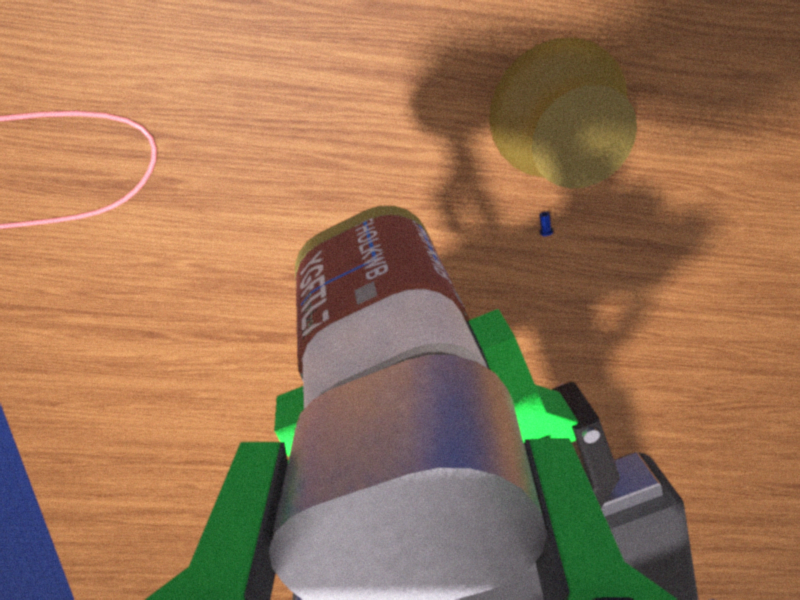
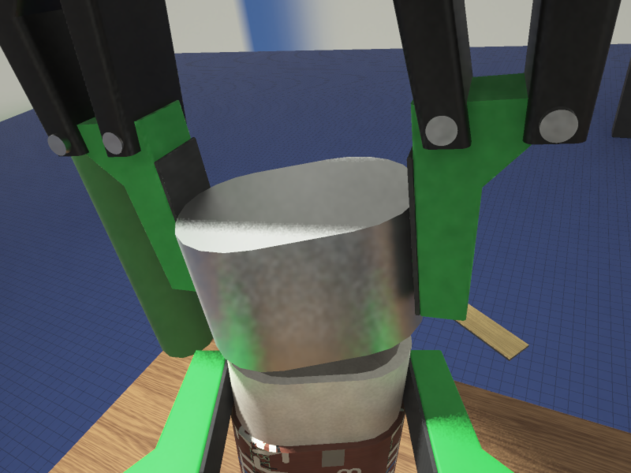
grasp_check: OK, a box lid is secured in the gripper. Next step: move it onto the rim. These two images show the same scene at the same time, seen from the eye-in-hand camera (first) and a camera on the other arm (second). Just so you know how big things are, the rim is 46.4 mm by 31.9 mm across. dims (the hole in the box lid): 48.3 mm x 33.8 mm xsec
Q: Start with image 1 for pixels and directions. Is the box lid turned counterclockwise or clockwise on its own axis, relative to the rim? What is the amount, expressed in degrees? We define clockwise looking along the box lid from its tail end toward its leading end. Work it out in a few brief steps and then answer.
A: Across its leading end, its midline runs from [308, 464] to [509, 392]
Matched to the rim, that would run from [306, 462] to [510, 395]
So it's rolled about 2° counterclockwise
=> Counterclockwise, 2 degrees

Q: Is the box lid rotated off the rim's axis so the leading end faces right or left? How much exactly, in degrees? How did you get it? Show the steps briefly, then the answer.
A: Leading end at [404, 430]
30 mm back along its center line: [406, 547]
If it were straight, that would be at [432, 545]
The difference has a component of 26.1 px left
At about 5.44 px/mm, that's 26.1 / 5.44 = 4.8 mm
Its tail end leans asin(4.8 / 30) = 9° that way, so its leading end points right
=> Right, 9 degrees

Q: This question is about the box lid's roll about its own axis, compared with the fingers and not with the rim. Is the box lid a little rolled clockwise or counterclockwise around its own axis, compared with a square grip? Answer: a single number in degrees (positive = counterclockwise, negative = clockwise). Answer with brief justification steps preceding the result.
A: Across its leading end, its midline runs from [308, 464] to [509, 392]
Square in the fingers, that would run from [293, 431] to [515, 428]
So it's rolled about 25° counterclockwise
=> 25
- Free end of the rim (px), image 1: [400, 411]
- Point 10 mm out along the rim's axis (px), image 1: [408, 441]
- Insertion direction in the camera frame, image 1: [-0.16, -0.51, 0.84]
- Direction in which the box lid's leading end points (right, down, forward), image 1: [0.00, -0.52, 0.85]
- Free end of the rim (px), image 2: [318, 330]
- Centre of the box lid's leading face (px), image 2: [318, 308]
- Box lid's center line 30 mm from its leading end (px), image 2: [296, 200]
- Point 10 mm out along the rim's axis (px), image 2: [318, 300]
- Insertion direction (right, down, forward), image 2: [0.00, 0.83, 0.56]
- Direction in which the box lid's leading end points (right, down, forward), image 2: [0.15, 0.85, 0.51]
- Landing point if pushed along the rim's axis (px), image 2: [318, 328]
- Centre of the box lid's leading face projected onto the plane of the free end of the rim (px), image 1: [399, 409]

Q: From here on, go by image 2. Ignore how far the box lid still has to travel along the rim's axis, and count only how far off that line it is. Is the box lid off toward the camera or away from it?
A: away

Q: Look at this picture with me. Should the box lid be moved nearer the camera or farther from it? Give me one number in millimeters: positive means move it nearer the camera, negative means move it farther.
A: +0.6 mm

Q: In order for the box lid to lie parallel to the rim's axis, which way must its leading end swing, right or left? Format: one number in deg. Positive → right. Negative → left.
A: -9
